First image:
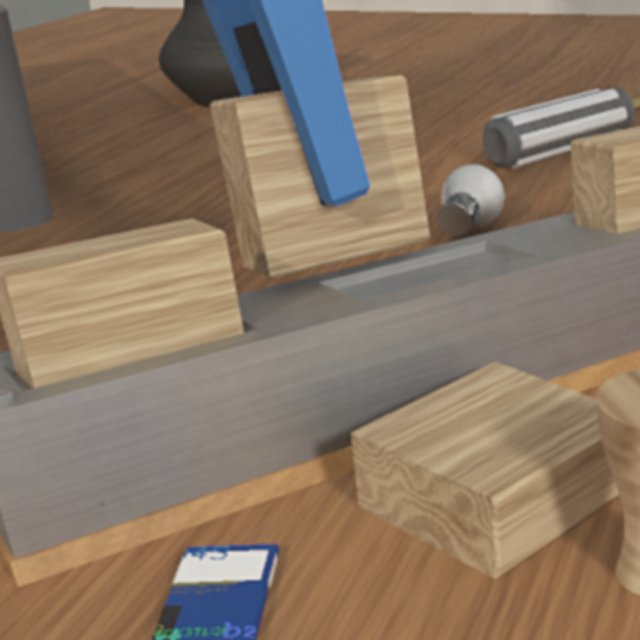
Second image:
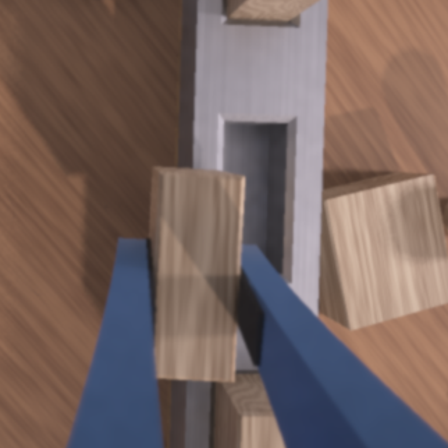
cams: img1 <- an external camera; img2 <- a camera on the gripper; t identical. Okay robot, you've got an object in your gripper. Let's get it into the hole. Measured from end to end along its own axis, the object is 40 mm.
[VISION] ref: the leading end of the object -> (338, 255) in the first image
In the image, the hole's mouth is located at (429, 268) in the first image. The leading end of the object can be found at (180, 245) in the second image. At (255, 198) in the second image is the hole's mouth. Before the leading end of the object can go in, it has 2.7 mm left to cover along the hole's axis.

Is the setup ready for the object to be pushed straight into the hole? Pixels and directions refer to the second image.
Not yet. Tilt the object's back end 4° to the right, pivoting on its leading end. Shift the object 21.8 mm to the right and 12.6 mm toward the top of the picture. Then guide it straight in.
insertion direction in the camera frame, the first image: [0.09, 0.92, 0.38]
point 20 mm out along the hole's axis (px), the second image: (278, 205)
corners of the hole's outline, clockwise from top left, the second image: (225, 120), (290, 122), (285, 276), (220, 275)
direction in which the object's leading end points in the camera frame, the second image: [0.01, -0.01, 1.00]
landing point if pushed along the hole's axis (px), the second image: (179, 243)
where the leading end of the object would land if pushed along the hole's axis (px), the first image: (340, 265)
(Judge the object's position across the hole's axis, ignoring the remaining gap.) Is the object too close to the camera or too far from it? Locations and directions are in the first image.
Too far
